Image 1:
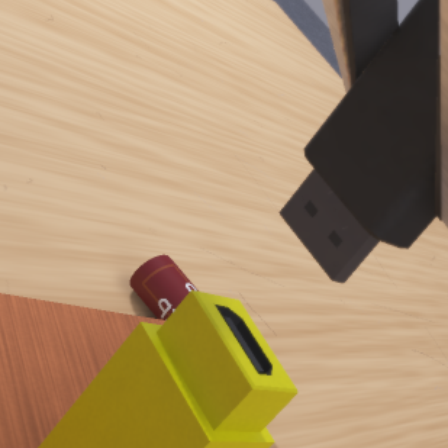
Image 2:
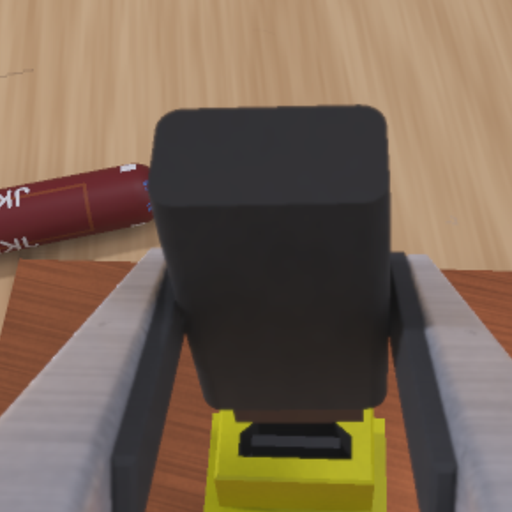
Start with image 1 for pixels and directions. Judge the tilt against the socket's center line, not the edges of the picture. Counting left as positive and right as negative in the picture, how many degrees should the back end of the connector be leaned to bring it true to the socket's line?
-2°
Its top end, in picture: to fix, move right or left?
right
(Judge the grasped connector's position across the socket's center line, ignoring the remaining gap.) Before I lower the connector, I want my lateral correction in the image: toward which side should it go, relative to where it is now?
The right.
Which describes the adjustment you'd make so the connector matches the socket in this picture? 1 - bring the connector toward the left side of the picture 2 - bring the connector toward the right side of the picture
2
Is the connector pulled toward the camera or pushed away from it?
pulled
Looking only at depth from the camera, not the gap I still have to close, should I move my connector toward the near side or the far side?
Toward the far side.
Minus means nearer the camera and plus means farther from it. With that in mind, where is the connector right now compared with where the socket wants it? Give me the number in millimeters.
-3.6 mm
